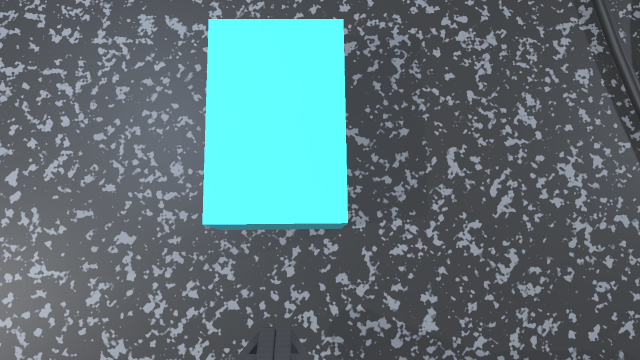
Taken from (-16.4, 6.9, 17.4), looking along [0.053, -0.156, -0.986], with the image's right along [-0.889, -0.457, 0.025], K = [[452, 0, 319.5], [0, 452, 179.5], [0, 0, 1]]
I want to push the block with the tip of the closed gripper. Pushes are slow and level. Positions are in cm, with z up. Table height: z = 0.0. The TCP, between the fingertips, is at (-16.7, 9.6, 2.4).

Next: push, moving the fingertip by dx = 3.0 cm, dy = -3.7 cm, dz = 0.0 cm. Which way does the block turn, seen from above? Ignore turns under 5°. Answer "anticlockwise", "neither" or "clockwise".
clockwise

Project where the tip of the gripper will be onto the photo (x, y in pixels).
(250, 192)

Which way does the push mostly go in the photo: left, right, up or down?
up
